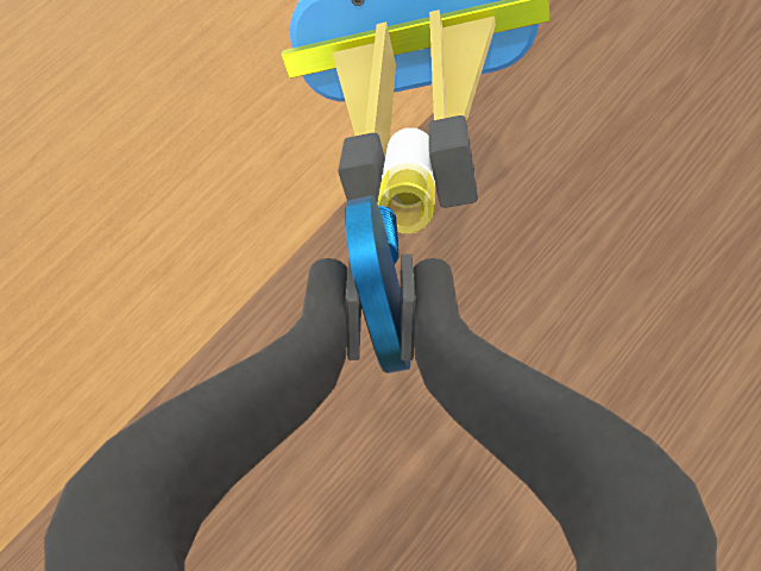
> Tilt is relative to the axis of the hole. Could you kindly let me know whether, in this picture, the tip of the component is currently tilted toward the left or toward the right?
The tip is tilted toward the left.

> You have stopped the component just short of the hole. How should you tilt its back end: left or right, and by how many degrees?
Left, 4°

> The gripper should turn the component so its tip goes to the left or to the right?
So the tip goes to the right.

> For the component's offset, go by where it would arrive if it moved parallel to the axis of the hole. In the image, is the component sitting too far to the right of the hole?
No

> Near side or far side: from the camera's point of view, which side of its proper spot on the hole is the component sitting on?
Far side
